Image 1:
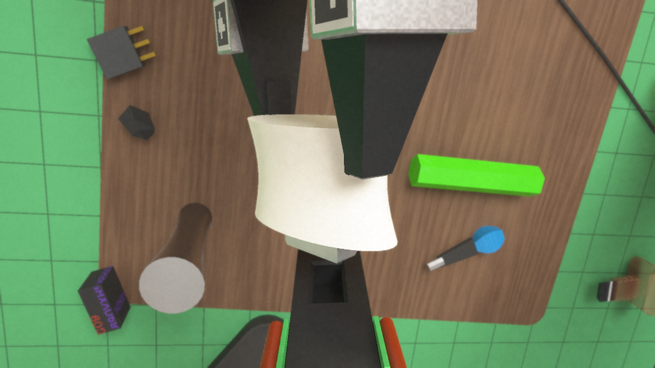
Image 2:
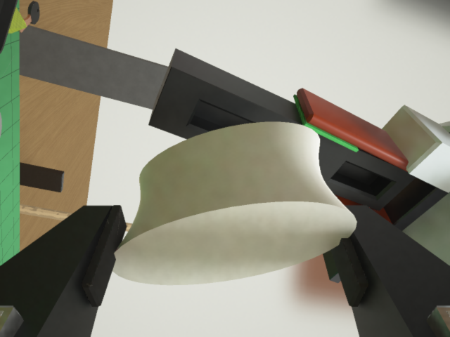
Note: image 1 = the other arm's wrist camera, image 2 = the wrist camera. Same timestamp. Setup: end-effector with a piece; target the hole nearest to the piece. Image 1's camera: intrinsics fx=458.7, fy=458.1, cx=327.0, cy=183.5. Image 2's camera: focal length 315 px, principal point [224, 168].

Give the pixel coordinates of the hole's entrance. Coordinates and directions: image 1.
[327, 279]
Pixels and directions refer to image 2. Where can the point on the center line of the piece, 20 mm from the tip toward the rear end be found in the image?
[225, 194]
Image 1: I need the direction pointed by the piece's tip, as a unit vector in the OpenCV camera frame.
[0.04, 0.97, 0.25]
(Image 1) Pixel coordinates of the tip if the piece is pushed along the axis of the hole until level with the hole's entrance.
[321, 279]
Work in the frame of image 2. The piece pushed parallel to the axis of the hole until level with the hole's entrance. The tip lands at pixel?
[224, 131]
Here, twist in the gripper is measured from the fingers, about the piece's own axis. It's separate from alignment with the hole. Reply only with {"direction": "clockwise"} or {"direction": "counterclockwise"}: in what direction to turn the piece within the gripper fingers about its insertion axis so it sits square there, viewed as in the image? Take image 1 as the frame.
{"direction": "clockwise"}
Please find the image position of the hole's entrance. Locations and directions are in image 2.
[228, 127]
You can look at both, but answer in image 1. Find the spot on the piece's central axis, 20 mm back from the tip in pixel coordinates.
[316, 181]
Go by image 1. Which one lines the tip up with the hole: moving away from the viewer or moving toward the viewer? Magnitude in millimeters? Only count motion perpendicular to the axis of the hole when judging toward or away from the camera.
0 mm
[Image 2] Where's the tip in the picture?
[225, 148]
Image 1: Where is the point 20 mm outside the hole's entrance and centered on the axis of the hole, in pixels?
[325, 215]
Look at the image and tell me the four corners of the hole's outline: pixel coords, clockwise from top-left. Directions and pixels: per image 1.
[313, 262], [340, 261], [344, 300], [312, 301]
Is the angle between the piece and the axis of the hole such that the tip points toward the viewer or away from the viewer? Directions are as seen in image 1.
toward
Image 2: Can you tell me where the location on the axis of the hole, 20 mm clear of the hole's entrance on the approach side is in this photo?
[232, 166]
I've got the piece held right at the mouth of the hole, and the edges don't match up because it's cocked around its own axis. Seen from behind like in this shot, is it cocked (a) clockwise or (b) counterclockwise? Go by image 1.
b
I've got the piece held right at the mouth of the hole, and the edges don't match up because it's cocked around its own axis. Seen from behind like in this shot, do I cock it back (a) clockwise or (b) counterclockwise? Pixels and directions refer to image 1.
a
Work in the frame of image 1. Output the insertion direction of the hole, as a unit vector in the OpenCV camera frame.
[0.03, 0.95, 0.30]
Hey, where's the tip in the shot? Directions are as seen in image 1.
[319, 249]
